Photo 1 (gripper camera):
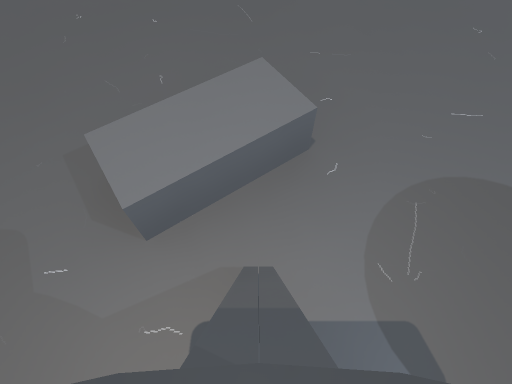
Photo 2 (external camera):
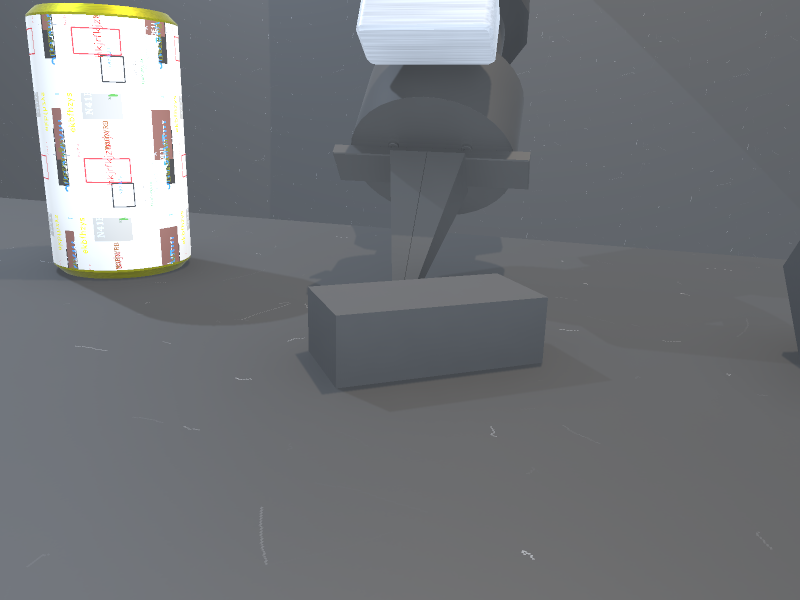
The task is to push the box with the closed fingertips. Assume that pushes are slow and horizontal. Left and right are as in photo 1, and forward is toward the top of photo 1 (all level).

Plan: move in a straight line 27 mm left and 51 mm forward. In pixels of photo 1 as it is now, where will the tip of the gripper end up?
(187, 144)

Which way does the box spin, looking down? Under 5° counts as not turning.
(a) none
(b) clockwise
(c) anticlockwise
b
